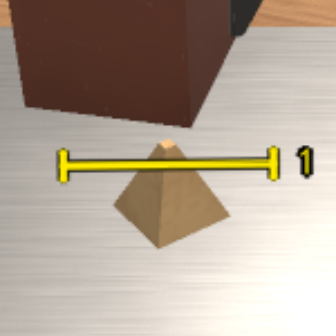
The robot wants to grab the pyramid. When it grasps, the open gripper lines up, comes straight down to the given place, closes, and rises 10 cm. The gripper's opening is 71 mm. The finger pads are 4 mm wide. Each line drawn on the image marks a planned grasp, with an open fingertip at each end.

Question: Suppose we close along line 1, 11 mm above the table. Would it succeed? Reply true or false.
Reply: false
